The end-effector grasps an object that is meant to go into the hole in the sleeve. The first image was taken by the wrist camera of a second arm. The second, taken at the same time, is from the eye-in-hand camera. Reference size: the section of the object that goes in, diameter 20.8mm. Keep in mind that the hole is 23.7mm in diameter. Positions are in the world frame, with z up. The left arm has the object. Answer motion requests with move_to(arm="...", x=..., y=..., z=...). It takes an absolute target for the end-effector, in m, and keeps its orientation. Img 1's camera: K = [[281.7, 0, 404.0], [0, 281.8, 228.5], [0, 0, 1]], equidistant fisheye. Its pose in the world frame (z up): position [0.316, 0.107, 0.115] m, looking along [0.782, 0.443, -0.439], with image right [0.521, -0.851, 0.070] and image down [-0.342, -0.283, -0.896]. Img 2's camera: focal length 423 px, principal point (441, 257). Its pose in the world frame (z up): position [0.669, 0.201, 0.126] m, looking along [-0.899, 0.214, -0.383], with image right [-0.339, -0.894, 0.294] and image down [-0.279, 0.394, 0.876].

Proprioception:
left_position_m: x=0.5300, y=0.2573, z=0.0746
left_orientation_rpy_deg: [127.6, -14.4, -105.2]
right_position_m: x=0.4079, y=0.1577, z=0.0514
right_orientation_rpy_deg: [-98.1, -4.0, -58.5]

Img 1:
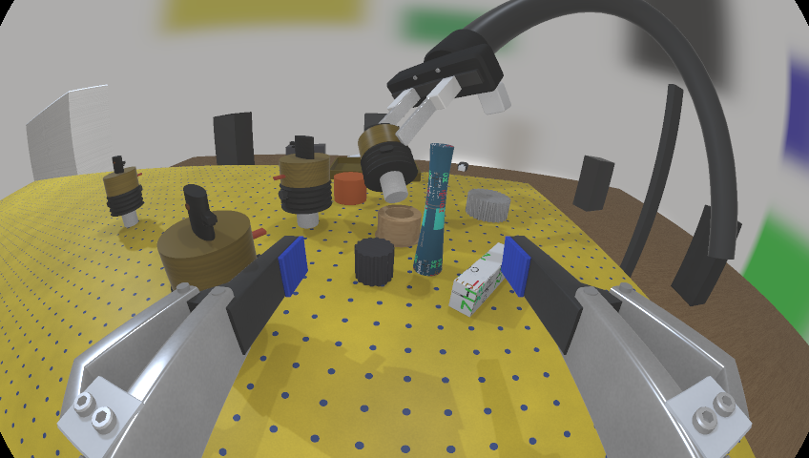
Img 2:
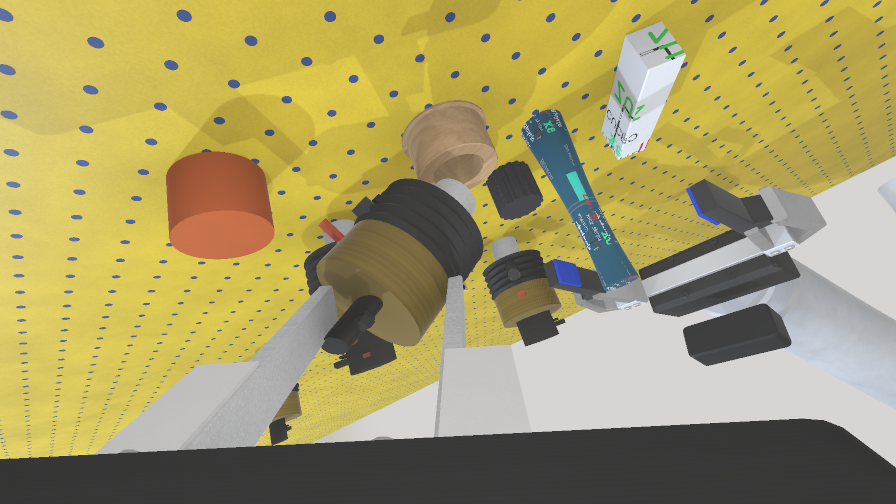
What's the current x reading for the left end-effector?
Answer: 0.5300 m

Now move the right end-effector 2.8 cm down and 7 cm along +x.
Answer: move_to(arm="right", x=0.4779, y=0.1577, z=0.0234)
